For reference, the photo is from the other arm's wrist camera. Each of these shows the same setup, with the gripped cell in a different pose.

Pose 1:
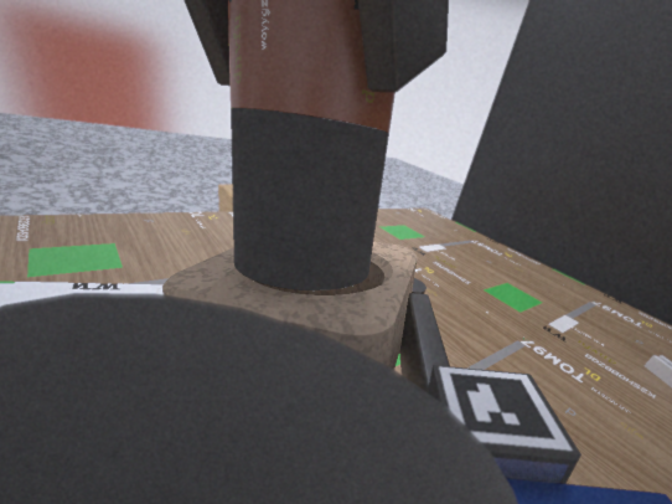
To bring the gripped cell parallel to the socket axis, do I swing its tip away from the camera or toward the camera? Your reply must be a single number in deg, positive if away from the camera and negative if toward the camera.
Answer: 2
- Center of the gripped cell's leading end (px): (303, 265)
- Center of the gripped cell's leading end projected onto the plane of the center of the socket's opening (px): (303, 269)
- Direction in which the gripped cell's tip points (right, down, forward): [-0.13, 0.91, 0.39]

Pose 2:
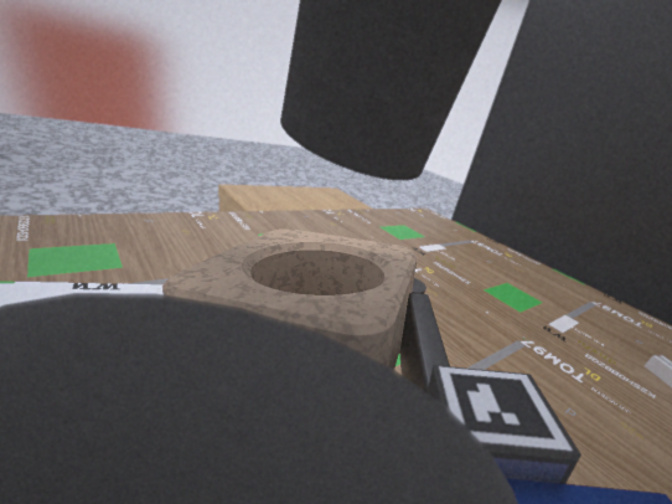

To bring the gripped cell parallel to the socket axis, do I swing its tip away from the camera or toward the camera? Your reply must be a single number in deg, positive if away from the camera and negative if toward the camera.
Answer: -16
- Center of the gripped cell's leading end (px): (354, 145)
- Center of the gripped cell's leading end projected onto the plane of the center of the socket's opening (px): (346, 268)
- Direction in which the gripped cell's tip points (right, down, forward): [-0.32, 0.72, 0.62]

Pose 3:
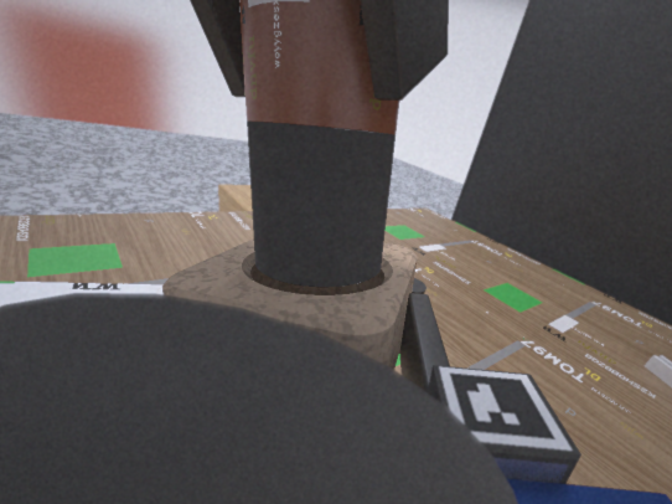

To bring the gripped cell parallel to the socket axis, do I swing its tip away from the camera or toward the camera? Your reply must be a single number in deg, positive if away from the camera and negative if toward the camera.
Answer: 0
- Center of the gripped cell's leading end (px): (319, 262)
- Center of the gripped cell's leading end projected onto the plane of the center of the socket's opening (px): (319, 263)
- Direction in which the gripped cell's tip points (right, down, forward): [-0.08, 0.90, 0.42]

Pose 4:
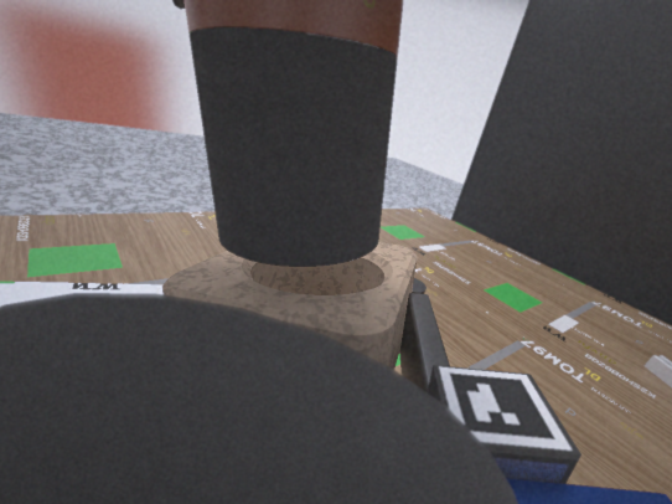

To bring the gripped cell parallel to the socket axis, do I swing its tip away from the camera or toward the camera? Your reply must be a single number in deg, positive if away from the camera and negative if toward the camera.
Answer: -4
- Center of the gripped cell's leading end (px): (302, 235)
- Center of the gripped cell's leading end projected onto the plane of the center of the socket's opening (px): (301, 283)
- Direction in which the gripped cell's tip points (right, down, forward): [-0.07, 0.87, 0.49]

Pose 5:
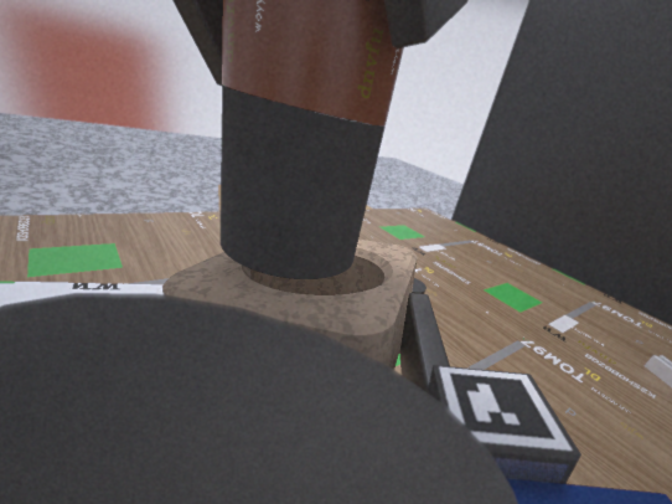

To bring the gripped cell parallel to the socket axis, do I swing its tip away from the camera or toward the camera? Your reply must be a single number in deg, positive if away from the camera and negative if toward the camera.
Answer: -6
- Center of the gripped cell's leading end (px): (290, 247)
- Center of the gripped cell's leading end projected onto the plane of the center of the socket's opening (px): (290, 264)
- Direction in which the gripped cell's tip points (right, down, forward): [-0.22, 0.84, 0.49]

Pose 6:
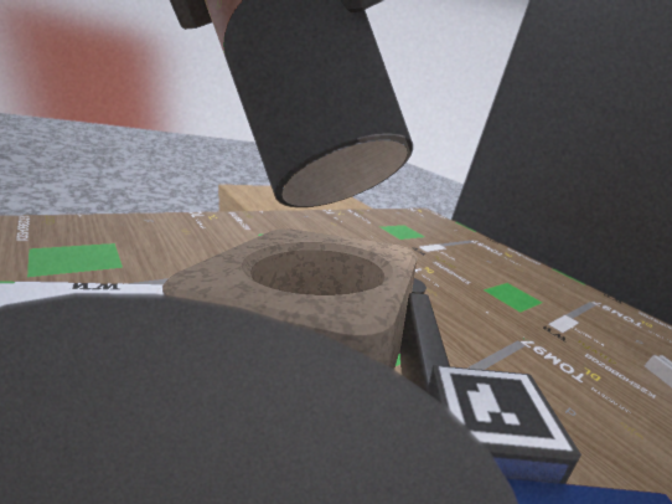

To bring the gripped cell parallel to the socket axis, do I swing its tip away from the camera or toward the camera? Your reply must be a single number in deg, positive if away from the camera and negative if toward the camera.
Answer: 28
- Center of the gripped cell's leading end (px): (345, 178)
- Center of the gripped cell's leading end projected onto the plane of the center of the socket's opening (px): (340, 270)
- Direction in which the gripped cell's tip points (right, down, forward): [0.34, 0.94, 0.00]

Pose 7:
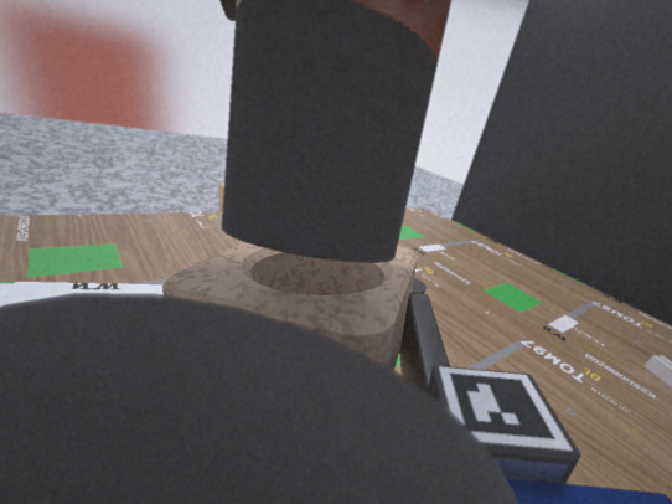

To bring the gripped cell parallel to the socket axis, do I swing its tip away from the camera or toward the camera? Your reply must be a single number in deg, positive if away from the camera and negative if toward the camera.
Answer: 8
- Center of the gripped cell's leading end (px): (312, 241)
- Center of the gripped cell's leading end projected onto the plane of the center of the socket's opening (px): (311, 297)
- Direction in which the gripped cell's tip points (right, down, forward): [-0.19, 0.94, 0.28]
